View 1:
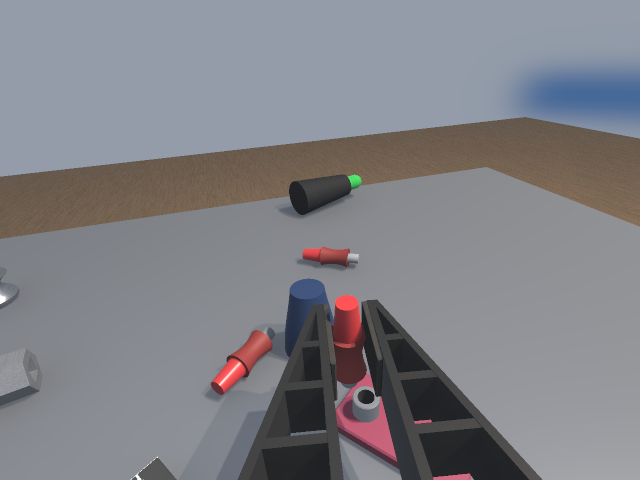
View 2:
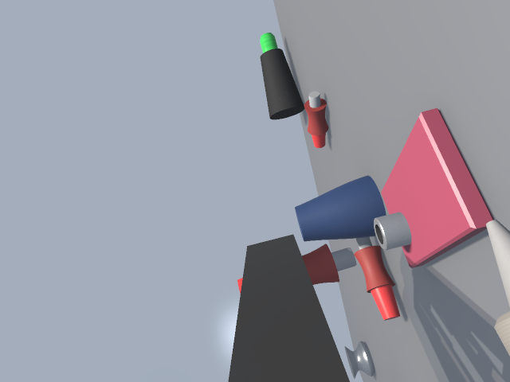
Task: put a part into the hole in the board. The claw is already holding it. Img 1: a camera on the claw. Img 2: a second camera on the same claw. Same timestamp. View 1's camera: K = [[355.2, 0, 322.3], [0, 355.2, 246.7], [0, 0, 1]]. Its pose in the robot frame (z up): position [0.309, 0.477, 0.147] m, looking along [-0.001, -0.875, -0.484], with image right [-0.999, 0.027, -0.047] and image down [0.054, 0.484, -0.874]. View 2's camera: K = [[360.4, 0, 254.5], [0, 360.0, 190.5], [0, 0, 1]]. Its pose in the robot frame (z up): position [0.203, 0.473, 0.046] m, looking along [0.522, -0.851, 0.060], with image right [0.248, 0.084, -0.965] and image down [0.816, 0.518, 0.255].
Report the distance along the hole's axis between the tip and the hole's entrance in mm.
10.5 mm
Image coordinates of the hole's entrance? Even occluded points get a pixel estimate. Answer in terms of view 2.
[379, 234]
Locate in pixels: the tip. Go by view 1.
[349, 381]
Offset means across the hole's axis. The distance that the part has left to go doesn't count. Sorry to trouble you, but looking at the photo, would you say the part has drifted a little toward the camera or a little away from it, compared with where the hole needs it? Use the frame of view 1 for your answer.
toward
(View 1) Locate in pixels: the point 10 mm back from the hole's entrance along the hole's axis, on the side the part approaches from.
[366, 380]
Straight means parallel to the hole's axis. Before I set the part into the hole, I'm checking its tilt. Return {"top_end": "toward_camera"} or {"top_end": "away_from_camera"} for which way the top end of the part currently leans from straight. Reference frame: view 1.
{"top_end": "toward_camera"}
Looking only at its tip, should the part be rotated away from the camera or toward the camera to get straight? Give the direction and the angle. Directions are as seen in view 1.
Toward the camera, 3°
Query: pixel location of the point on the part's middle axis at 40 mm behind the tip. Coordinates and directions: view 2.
[249, 287]
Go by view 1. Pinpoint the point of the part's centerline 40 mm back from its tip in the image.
[346, 309]
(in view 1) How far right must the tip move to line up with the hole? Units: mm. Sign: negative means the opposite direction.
+7.2
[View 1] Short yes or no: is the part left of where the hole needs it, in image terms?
Yes
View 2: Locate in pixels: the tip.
[352, 256]
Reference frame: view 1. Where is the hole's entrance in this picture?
[366, 396]
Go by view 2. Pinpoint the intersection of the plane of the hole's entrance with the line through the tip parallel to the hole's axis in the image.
[380, 249]
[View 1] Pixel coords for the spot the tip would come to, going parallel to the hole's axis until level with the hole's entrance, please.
[349, 398]
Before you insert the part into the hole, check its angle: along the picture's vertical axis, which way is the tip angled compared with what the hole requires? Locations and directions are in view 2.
Up
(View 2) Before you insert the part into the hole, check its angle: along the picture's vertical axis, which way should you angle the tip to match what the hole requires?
Down
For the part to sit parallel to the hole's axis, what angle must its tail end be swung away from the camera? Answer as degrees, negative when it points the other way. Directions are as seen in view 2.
+2
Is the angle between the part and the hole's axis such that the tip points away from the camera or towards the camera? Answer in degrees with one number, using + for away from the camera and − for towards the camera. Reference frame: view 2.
+2
